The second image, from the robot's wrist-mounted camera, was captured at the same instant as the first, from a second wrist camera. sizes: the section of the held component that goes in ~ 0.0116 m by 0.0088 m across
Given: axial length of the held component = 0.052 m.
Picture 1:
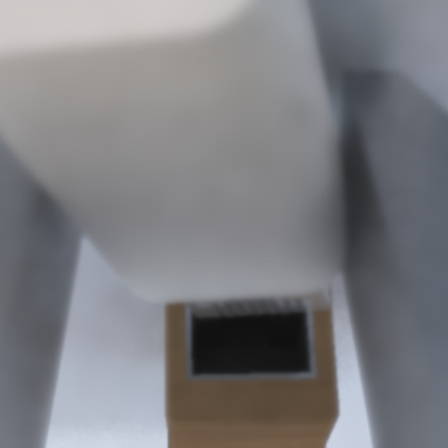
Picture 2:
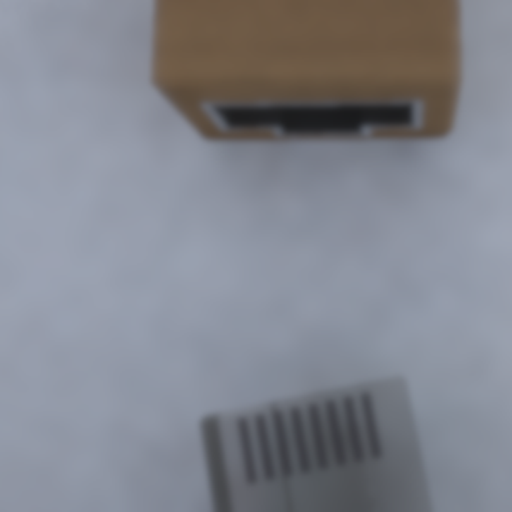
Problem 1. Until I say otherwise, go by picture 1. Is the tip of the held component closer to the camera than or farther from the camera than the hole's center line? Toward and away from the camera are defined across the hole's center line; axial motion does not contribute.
farther
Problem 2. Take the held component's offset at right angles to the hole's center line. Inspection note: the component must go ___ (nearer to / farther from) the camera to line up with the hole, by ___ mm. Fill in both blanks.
Nearer to, 0.8 mm
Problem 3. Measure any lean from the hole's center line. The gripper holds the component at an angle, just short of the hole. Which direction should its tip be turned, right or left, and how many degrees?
Left, 11 degrees
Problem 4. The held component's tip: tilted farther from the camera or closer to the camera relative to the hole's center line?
farther
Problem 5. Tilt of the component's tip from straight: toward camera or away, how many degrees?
Away, 3°
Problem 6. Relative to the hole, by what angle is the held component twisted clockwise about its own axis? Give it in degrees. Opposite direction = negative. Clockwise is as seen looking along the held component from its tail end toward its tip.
+1
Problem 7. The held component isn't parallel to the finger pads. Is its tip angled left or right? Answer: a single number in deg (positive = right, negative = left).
+11
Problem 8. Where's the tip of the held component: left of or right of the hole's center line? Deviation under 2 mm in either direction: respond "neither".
neither
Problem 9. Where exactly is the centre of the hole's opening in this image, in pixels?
(250, 339)
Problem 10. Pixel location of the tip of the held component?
(261, 277)
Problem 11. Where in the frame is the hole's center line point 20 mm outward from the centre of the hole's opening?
(257, 272)
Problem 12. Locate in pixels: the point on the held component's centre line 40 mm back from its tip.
(155, 56)
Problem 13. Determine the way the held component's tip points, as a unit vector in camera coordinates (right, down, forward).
[0.19, 0.49, 0.85]
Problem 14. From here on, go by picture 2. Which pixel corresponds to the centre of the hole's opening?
(316, 115)
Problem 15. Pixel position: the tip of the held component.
(306, 395)
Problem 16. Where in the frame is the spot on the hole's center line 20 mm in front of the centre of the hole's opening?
(314, 459)
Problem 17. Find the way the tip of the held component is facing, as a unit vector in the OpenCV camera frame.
[-0.19, -0.95, 0.24]
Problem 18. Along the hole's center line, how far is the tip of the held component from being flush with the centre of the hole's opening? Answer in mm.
16.5 mm
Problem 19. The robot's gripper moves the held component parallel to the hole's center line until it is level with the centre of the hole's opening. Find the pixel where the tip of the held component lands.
(308, 118)
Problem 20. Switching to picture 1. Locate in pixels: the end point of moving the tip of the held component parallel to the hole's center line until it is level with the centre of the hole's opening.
(255, 332)
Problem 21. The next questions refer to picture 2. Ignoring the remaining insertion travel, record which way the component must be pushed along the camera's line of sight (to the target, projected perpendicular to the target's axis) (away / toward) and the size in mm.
Toward, 0.8 mm
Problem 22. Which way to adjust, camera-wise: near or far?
Near.
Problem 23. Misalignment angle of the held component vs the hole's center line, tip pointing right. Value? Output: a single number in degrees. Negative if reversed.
-11
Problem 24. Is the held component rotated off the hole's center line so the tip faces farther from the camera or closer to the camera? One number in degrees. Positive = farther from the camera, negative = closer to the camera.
+2
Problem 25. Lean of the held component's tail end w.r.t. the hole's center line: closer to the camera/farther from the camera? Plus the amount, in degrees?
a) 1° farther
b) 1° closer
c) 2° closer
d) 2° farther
c
